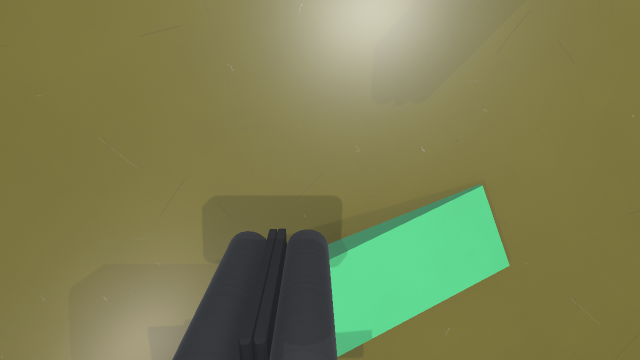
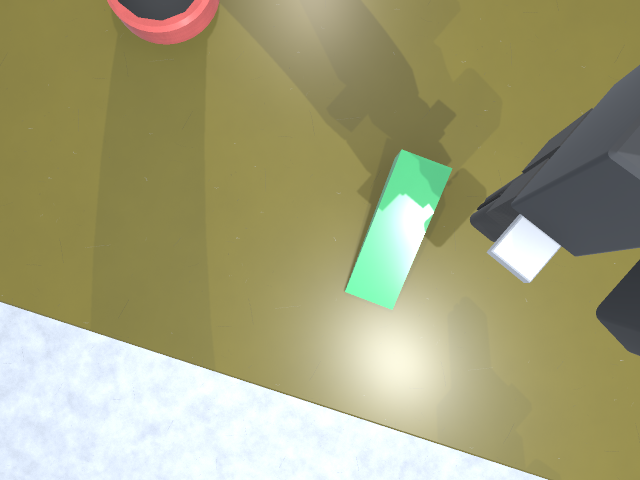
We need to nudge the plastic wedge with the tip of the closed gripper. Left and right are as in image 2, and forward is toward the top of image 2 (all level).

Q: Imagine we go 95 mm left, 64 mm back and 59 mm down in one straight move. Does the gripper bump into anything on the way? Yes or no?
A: No
